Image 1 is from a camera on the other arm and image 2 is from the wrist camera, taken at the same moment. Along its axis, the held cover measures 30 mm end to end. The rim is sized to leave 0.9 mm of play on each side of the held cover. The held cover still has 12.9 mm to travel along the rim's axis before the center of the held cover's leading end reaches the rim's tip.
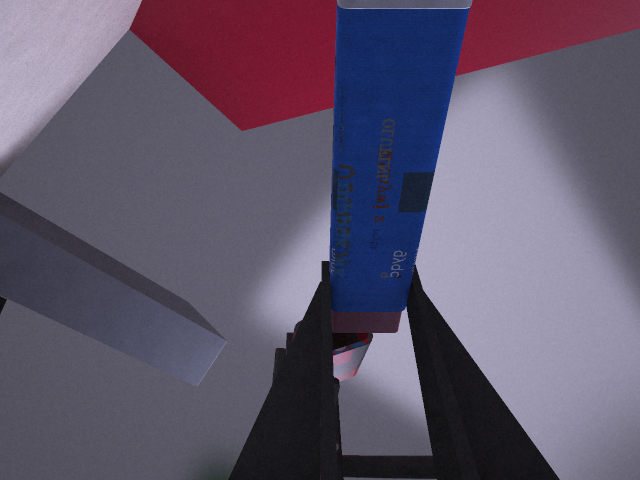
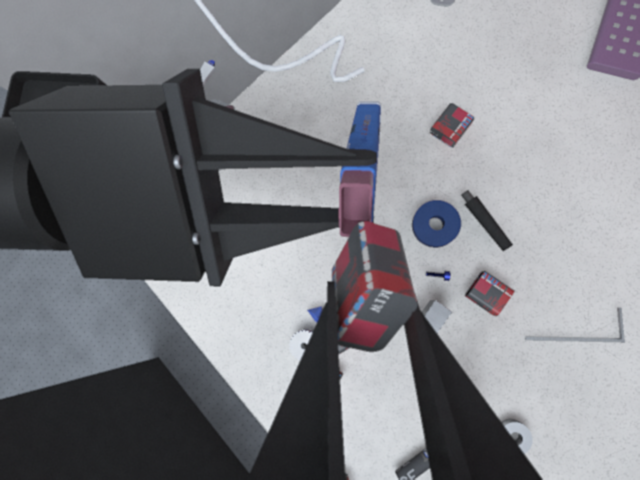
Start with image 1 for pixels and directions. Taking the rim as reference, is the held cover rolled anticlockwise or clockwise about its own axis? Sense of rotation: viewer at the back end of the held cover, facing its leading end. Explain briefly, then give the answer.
Across its leading end, its midline runs from (298, 342) to (367, 321)
Matched to the rim, that would run from (296, 329) to (370, 334)
So it's rolled about 22° clockwise
Answer: clockwise
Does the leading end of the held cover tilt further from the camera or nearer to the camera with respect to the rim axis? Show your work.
Leading end at (333, 331)
10 mm back along its center line: (330, 344)
If it were straight, that would be at (333, 347)
The difference has a component of 2.9 px further from the camera
At about 2.14 px/mm, that's 2.9 / 2.14 = 1.4 mm
Its back end leans asin(1.4 / 10) = 8° that way, so its leading end points nearer to the camera
Answer: nearer
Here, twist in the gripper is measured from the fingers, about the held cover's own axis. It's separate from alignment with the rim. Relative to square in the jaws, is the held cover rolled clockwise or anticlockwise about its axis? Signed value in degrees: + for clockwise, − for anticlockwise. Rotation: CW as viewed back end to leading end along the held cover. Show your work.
Across its leading end, its midline runs from (298, 342) to (367, 321)
Square in the fingers, that would run from (296, 330) to (370, 333)
So it's rolled about 20° clockwise
Answer: +20
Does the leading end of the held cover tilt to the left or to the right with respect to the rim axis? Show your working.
Leading end at (333, 331)
10 mm back along its center line: (330, 344)
If it were straight, that would be at (333, 347)
The difference has a component of 3.5 px to the left
At about 2.55 px/mm, that's 3.5 / 2.55 = 1.4 mm
Its back end leans asin(1.4 / 10) = 8° that way, so its leading end points to the right
Answer: right
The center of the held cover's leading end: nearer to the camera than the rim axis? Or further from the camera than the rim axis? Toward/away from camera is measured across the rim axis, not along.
further
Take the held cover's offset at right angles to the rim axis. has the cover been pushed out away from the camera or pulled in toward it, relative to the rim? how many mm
pushed out away from the camera, 3.3 mm
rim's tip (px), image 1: (363, 319)
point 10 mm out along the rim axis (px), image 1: (361, 337)
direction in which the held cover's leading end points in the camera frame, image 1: [0.12, -0.65, -0.75]
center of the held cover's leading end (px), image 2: (364, 254)
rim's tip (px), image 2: (355, 211)
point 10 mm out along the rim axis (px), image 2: (352, 226)
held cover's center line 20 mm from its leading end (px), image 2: (370, 297)
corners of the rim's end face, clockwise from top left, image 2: (339, 183), (372, 184), (369, 238), (339, 236)
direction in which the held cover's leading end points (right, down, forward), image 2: [0.00, -0.65, 0.76]
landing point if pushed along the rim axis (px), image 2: (366, 234)
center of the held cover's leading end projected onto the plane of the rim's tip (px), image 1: (334, 309)
